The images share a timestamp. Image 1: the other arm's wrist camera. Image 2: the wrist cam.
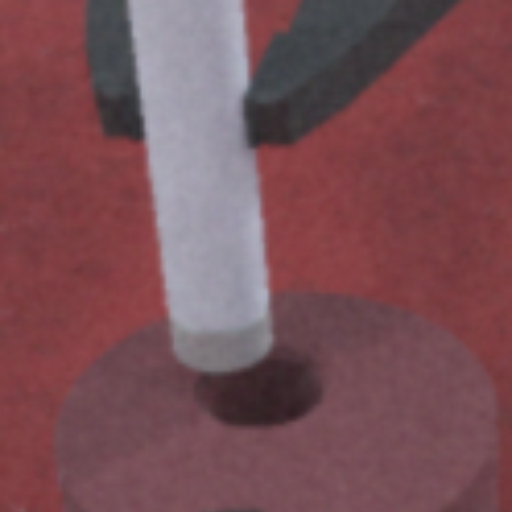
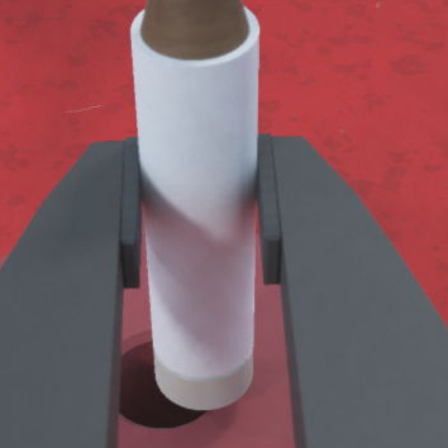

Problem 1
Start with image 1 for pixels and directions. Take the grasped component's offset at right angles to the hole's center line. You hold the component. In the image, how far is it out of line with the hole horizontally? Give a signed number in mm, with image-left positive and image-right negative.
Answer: +6.0 mm
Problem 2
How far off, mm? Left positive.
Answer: 6.0 mm
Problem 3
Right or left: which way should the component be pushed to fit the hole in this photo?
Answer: It should be pushed to the right.
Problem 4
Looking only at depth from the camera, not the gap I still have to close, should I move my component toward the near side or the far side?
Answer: Toward the near side.
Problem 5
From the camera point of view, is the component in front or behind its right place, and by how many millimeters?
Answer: Behind, 5.8 mm
